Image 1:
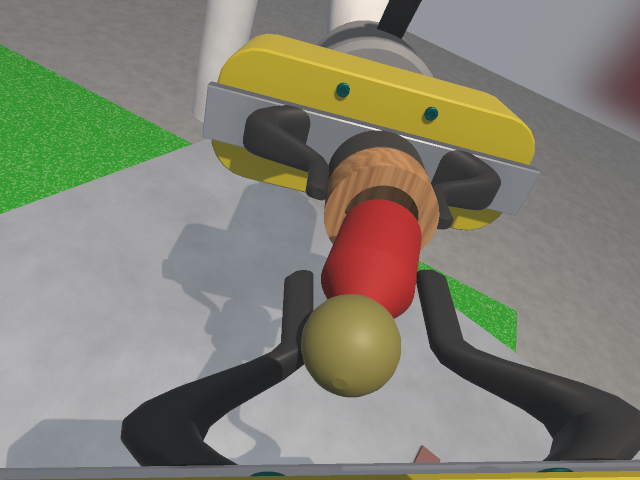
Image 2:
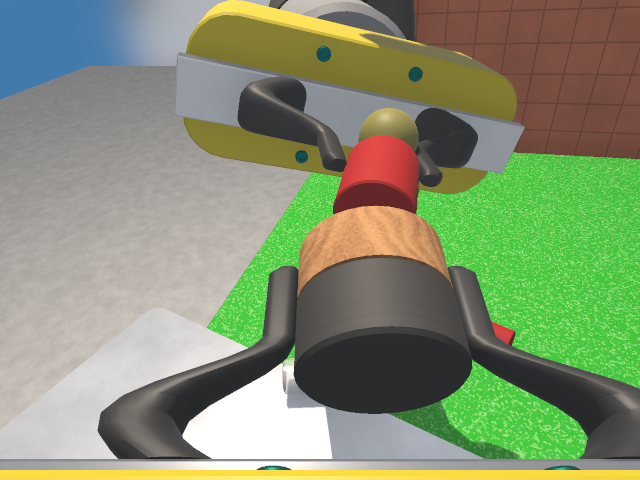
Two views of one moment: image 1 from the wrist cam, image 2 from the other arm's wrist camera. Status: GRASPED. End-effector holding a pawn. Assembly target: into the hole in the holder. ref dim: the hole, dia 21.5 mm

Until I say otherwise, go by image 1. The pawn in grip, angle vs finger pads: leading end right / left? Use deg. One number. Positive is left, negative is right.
-16

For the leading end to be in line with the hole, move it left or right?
Right

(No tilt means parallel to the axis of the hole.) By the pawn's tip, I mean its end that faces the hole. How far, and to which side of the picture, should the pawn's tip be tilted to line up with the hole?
12° to the left

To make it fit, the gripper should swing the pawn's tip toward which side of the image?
Left

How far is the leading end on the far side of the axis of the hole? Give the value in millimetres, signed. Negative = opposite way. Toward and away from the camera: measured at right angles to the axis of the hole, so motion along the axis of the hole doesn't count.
-2.8

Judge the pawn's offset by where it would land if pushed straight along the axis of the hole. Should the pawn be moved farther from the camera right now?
Yes
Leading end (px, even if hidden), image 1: (380, 234)
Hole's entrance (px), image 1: (381, 219)
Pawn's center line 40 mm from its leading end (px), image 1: (350, 344)
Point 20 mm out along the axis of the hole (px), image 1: (387, 258)
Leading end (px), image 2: (373, 215)
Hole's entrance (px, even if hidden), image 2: (369, 258)
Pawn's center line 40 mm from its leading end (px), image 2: (388, 138)
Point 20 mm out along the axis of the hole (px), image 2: (363, 202)
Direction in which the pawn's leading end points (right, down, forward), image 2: [-0.21, 0.65, -0.73]
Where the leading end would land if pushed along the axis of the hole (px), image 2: (378, 252)
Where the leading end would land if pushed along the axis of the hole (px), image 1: (377, 211)

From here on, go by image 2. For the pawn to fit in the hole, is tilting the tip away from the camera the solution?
Yes

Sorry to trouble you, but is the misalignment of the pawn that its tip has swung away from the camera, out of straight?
No
